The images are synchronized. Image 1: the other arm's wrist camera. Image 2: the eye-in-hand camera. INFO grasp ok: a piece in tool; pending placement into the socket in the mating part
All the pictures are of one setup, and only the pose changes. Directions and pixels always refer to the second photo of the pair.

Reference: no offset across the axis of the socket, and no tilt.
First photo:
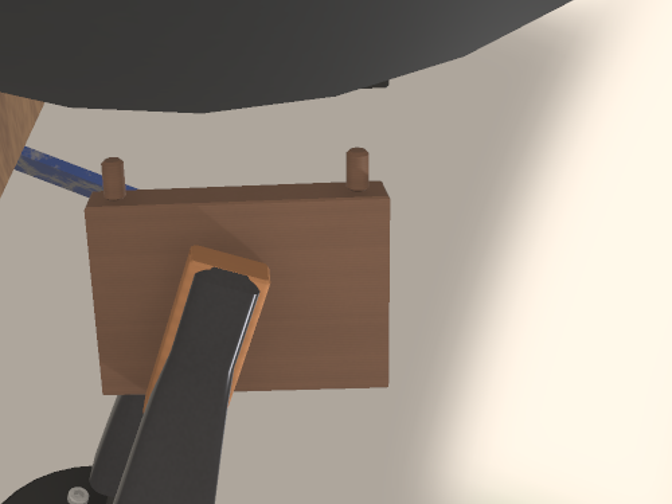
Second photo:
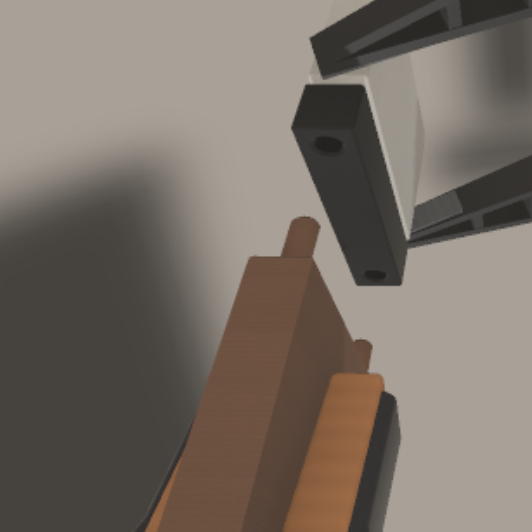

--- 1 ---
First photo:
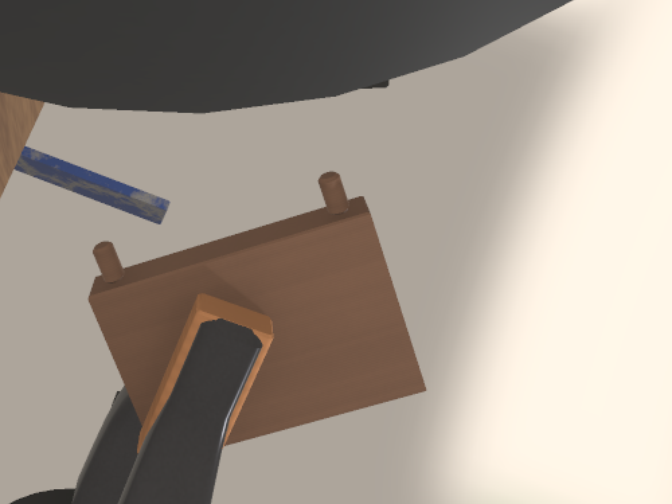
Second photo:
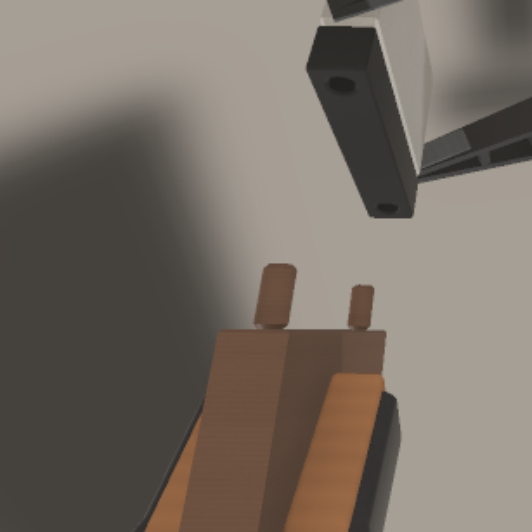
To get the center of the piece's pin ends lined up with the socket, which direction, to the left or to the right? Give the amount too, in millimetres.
Right, 2.0 mm
